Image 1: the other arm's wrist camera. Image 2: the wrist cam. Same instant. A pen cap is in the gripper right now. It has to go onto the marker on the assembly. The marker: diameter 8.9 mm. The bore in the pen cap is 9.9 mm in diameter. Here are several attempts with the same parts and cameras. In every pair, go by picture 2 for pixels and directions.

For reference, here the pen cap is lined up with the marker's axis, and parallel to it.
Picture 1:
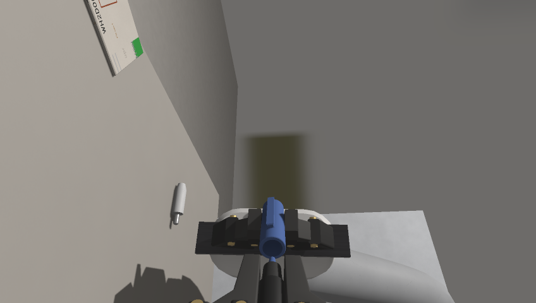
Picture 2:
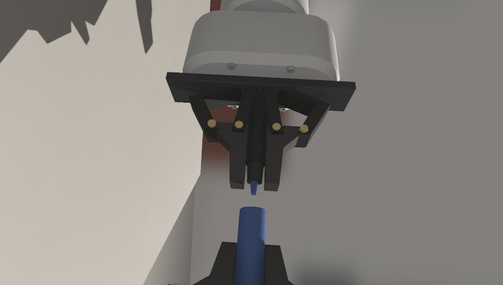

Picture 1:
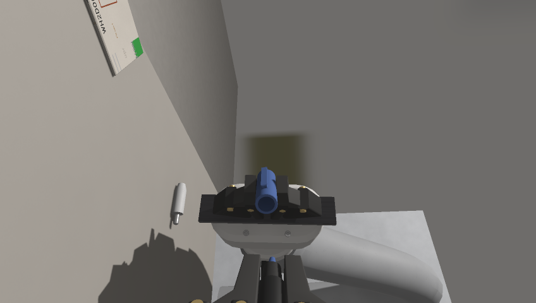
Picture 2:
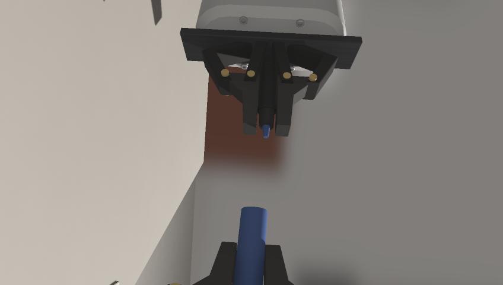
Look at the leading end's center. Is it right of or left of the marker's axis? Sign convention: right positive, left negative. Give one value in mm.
-4.1
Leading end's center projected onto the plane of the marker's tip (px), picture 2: (258,143)

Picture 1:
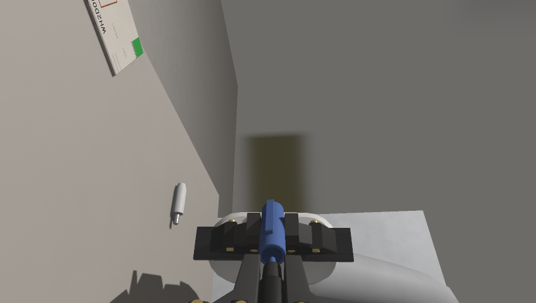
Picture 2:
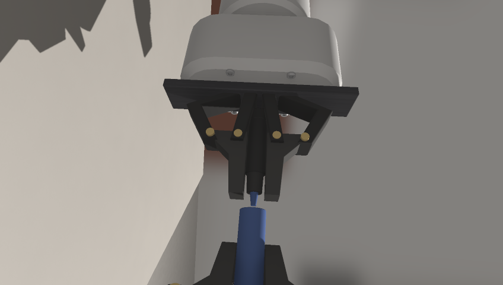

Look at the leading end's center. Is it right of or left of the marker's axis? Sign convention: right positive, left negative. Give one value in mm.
-0.1
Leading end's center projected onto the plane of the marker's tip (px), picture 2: (253,205)

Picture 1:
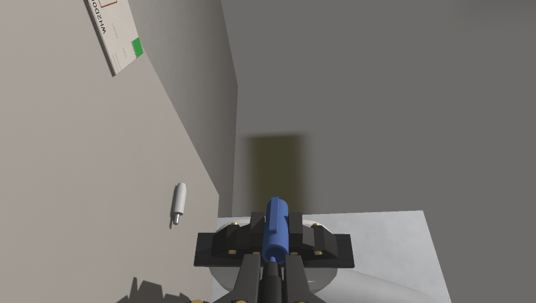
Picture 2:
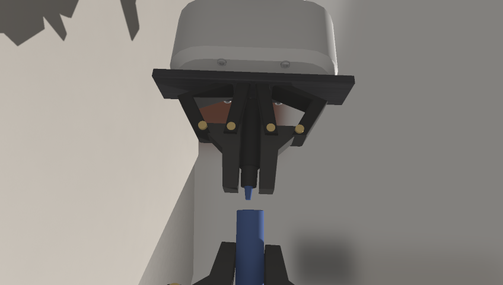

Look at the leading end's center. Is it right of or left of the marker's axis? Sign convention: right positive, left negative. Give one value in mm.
1.3
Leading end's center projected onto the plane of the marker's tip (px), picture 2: (250,199)
